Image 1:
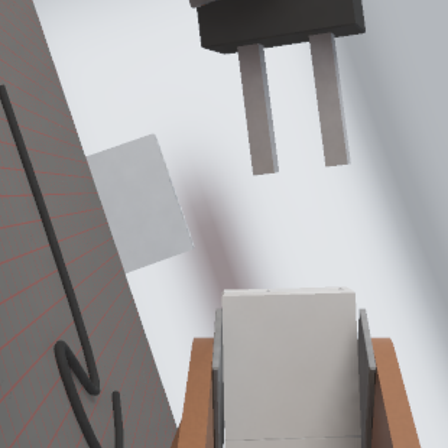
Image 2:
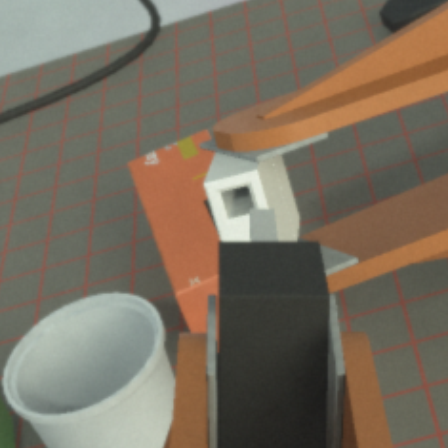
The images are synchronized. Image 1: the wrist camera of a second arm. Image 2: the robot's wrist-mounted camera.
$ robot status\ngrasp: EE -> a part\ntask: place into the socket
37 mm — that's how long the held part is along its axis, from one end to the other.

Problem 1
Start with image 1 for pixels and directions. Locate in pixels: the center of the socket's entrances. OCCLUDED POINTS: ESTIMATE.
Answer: (286, 290)

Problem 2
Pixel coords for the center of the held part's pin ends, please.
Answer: (301, 169)

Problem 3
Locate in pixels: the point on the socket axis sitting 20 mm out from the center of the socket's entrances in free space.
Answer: (283, 167)

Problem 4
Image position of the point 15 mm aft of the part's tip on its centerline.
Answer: (290, 78)

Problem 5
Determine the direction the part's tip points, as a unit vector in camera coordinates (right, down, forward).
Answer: [0.12, 0.99, -0.06]

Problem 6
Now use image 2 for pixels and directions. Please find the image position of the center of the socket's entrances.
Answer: (247, 237)

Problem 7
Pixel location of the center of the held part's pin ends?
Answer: (261, 258)

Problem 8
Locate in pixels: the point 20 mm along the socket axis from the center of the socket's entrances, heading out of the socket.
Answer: (237, 283)

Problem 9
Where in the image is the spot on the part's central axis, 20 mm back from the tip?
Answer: (267, 323)

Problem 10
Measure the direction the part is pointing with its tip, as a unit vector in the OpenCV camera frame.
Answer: [0.00, -0.24, 0.97]

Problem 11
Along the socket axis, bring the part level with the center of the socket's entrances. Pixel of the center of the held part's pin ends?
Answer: (269, 215)

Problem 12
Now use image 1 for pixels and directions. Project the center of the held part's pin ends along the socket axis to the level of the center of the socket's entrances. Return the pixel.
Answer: (305, 291)

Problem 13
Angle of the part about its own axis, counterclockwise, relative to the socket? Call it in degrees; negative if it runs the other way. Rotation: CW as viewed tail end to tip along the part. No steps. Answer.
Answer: -16.6

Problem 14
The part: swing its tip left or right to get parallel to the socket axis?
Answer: Left

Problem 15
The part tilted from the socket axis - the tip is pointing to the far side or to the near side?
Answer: Far side

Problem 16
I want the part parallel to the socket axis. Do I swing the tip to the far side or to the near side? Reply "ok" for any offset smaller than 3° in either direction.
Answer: Near side

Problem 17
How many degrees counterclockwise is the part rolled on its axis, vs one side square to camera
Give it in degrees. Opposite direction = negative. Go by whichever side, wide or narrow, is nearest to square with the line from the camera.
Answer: -11.3

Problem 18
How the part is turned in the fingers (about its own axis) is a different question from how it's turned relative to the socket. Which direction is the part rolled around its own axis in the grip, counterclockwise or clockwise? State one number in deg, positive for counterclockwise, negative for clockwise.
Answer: -0.5

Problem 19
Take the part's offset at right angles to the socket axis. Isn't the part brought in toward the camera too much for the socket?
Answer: Yes

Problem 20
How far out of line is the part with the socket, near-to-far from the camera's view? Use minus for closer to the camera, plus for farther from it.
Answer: -4.3 mm

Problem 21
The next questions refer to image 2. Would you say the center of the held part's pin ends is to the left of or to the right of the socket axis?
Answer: Right

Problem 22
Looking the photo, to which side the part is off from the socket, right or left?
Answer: Right
